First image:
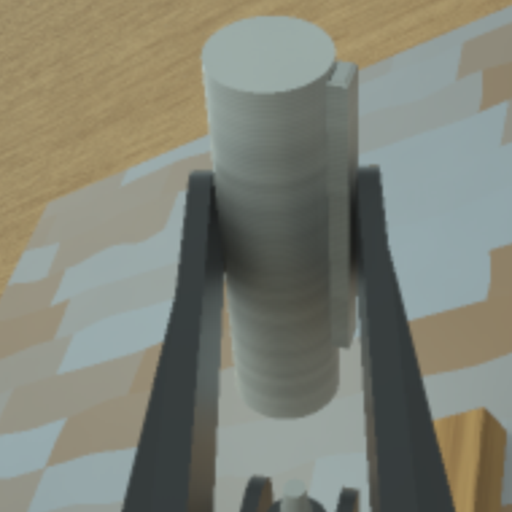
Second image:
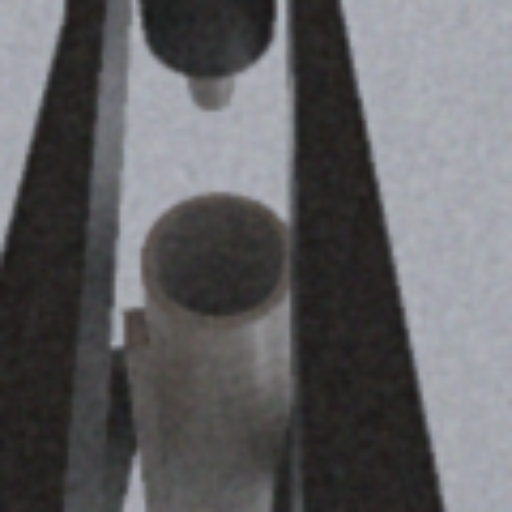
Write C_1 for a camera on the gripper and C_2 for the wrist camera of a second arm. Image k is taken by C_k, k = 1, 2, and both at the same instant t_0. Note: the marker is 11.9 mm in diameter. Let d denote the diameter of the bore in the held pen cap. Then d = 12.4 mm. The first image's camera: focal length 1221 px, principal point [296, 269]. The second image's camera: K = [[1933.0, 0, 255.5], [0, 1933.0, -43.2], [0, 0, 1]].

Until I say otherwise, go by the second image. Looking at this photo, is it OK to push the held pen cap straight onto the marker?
Yes. It's lined up and straight, so guide it straight on.
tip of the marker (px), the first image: [294, 488]
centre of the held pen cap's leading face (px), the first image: [287, 379]
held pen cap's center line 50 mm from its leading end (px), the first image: [271, 98]
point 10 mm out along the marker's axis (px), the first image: [292, 449]
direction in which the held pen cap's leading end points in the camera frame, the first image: [0.03, 0.71, 0.70]
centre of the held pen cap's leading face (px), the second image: [219, 258]
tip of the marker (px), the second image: [212, 94]
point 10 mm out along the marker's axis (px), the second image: [214, 160]
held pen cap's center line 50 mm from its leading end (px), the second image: [229, 484]
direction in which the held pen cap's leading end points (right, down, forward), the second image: [-0.01, -0.64, -0.77]
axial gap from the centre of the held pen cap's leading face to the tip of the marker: 26.6 mm
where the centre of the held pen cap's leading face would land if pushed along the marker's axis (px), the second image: [212, 94]
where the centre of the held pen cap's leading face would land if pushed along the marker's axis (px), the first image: [294, 488]
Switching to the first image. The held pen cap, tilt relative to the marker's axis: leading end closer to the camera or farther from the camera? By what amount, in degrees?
0°
